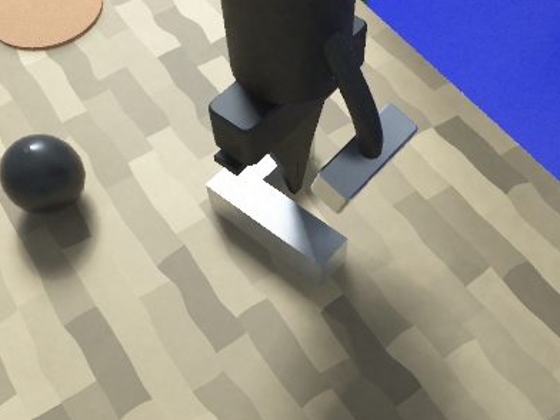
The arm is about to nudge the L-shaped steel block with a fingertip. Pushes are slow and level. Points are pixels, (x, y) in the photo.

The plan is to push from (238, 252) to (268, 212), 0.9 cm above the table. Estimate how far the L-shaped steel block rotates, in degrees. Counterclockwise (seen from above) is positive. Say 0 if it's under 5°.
0
